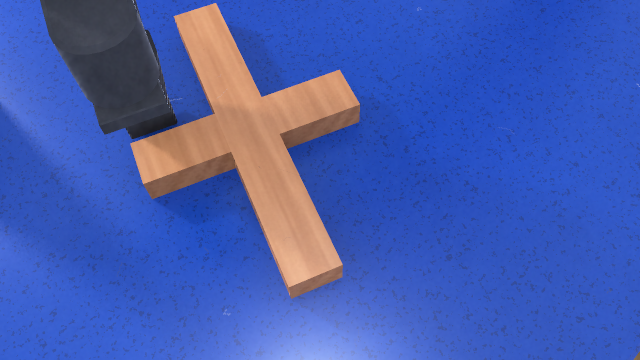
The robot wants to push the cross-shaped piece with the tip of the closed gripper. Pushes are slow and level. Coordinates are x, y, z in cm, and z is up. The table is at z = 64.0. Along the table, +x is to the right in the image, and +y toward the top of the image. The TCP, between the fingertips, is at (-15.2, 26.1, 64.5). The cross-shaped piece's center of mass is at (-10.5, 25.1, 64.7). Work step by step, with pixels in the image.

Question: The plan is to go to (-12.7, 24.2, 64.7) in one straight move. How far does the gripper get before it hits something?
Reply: Path of the gripper's tip: (150, 118) to (197, 150)
Height above the table: 0.5 cm to 0.7 cm
After 0.9 cm, a finger hits the cross-shaped piece at (142, 139).
Answer: About 0.9 cm
